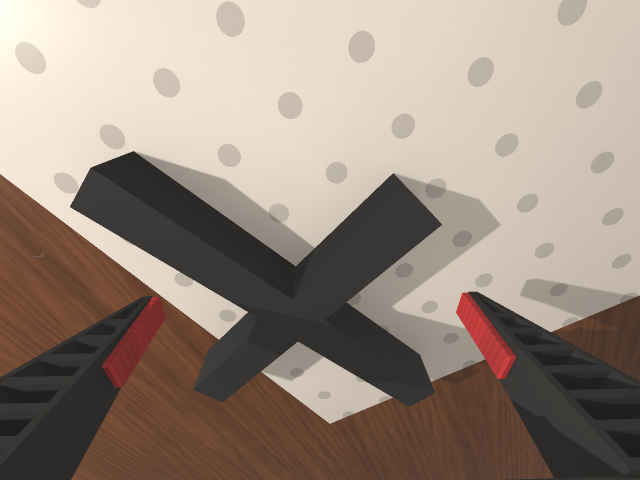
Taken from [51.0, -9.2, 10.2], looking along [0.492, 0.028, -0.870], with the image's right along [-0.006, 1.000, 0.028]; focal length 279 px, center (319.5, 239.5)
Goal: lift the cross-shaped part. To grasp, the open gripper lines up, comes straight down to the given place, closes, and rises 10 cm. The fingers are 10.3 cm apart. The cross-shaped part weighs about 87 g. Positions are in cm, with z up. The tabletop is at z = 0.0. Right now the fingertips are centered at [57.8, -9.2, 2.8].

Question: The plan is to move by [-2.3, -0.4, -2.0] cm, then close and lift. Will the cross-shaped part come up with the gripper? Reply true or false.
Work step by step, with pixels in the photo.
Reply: Open fingertips: [159, 221] and [437, 219]
Their height above the table: 0.8 cm
Way in: a finger hits the cross-shaped part at [134, 227].
Answer: false

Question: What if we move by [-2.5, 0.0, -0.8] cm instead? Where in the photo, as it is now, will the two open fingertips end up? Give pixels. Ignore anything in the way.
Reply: [154, 232] and [465, 229]

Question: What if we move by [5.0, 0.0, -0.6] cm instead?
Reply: [199, 382] and [425, 376]
